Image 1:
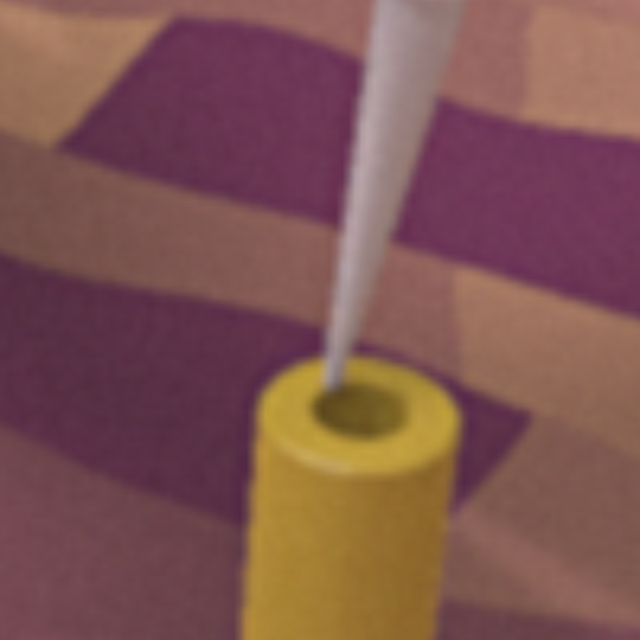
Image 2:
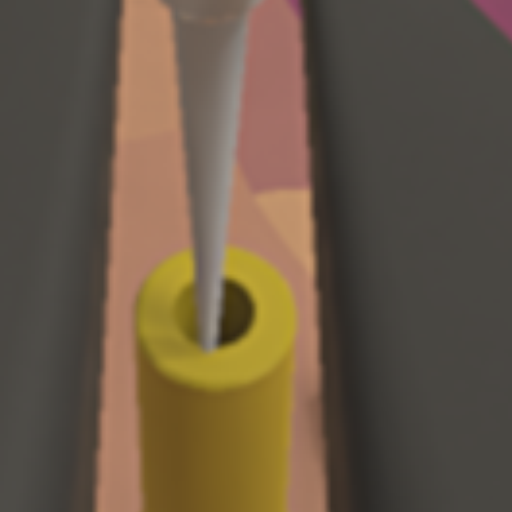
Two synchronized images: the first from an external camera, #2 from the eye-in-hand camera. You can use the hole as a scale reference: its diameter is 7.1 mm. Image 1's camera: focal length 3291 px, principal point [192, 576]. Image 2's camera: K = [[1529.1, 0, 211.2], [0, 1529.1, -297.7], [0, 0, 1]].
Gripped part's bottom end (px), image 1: [332, 382]
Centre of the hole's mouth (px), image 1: [360, 411]
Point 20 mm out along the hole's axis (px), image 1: [384, 164]
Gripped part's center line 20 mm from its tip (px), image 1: [384, 158]
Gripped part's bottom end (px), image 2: [207, 346]
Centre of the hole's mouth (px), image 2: [214, 311]
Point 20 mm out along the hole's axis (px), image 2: [215, 153]
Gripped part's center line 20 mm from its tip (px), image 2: [209, 158]
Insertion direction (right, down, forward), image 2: [0.00, 0.84, 0.55]
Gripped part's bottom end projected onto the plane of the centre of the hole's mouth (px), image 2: [207, 348]
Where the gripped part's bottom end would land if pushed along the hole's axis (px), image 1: [332, 385]
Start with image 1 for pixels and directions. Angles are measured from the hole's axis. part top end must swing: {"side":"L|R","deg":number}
{"side":"L","deg":6}
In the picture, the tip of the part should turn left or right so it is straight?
right
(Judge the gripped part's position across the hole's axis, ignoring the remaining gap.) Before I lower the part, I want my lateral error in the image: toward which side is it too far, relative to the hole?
The left.
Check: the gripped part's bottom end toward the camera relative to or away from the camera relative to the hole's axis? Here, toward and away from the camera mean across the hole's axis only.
Away
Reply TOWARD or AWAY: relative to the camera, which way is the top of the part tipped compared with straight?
TOWARD
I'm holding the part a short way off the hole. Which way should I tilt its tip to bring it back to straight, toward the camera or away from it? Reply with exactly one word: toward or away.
toward
